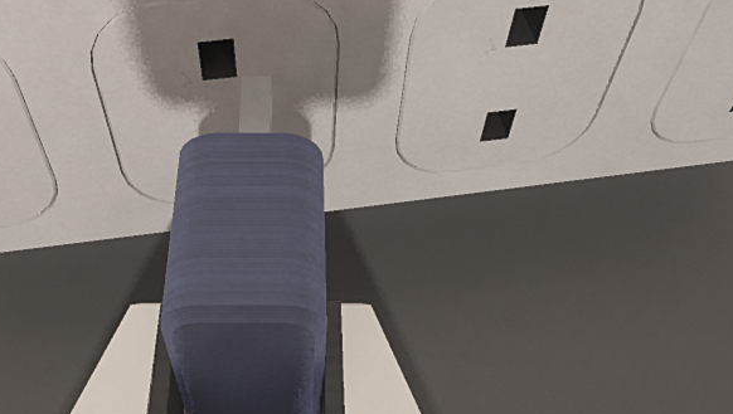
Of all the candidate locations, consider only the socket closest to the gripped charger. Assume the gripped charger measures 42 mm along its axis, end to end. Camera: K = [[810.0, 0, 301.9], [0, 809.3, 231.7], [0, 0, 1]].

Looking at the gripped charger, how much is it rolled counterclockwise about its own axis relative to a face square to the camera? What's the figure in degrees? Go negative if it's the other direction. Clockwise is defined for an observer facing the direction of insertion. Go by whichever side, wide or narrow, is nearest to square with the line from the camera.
+4
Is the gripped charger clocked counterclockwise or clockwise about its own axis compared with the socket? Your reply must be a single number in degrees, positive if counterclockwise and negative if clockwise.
0
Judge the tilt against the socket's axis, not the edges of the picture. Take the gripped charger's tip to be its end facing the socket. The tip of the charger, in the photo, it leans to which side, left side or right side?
right
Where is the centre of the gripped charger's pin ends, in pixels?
(260, 141)
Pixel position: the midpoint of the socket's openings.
(223, 112)
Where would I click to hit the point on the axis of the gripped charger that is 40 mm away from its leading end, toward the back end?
(251, 382)
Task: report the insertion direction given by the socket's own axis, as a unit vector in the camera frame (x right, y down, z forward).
[-0.15, -0.81, 0.57]
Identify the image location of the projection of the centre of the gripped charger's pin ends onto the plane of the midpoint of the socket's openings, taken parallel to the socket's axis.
(255, 109)
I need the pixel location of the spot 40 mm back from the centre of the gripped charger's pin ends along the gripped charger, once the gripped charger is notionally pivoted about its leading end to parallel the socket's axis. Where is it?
(300, 378)
